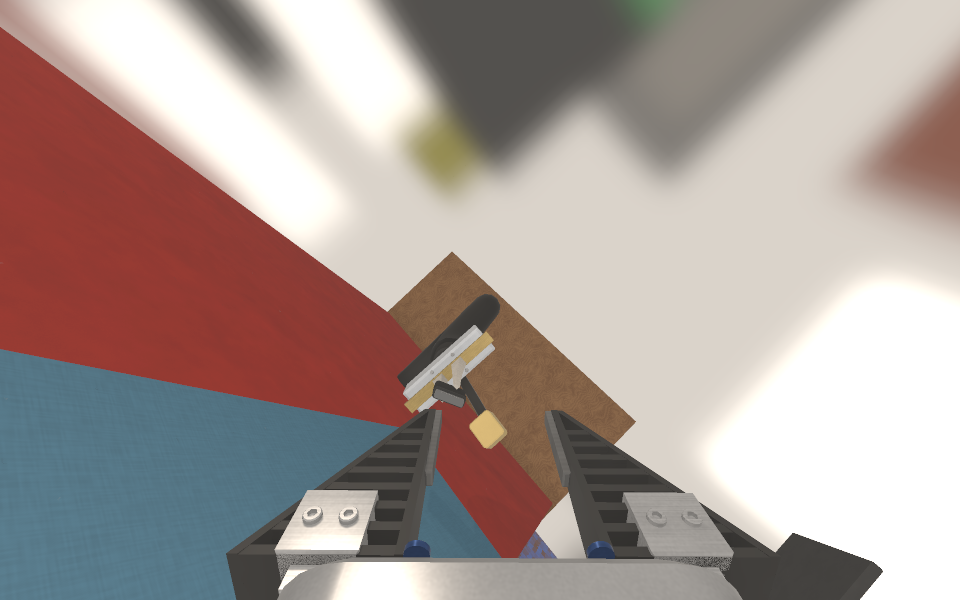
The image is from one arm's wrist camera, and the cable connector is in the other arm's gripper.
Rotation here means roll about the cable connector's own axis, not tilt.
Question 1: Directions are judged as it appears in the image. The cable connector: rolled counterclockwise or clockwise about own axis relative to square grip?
Counterclockwise
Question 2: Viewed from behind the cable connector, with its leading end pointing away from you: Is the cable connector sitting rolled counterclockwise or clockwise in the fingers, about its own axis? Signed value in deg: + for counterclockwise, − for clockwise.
-27
